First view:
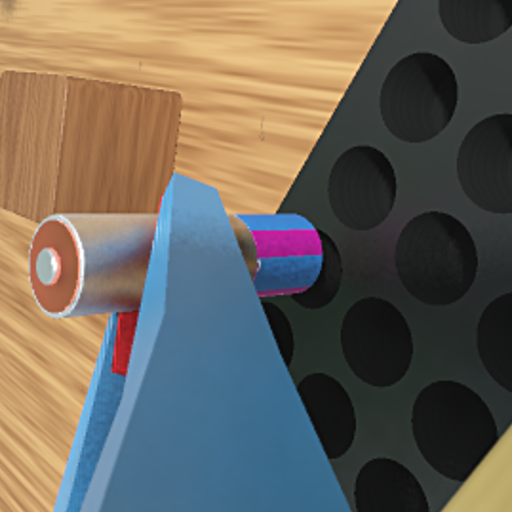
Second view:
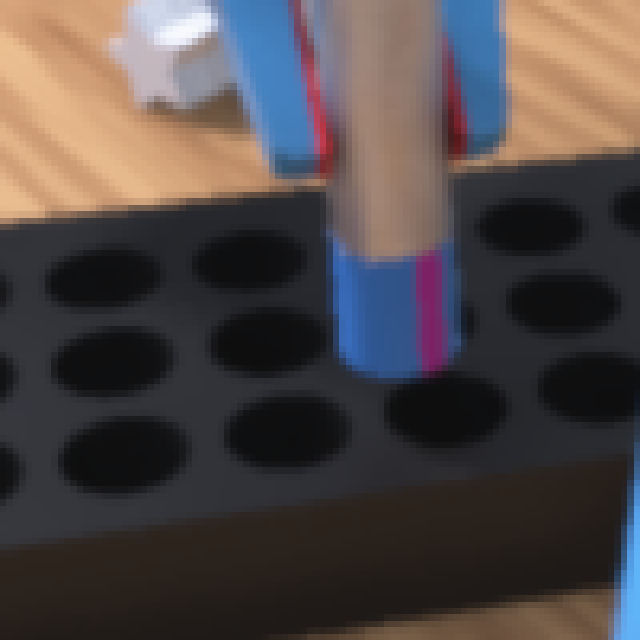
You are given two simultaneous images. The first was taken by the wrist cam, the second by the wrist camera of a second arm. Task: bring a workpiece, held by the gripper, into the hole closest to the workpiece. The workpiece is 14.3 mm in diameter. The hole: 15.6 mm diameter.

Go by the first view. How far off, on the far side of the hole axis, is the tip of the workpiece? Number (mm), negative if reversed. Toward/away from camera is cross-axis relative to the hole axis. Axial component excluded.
-4.4
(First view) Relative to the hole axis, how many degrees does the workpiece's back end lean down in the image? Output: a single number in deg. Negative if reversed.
1
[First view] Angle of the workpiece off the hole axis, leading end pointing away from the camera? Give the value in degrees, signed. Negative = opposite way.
2
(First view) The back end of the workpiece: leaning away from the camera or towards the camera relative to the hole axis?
towards
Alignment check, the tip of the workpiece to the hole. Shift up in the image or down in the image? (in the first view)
down
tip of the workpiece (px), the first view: (292, 253)
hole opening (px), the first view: (310, 268)
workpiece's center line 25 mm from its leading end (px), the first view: (188, 258)
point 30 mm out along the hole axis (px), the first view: (189, 273)
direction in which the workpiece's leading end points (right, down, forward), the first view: [0.75, 0.04, 0.66]
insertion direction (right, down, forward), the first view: [0.77, 0.05, 0.63]
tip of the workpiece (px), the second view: (400, 346)
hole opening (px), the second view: (445, 408)
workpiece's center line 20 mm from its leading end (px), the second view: (390, 202)
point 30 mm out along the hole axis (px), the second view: (438, 201)
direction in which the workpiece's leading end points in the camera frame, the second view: [-0.01, 0.84, 0.54]
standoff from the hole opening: 9.4 mm
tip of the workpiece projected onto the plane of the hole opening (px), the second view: (403, 408)
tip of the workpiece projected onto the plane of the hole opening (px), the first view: (327, 252)
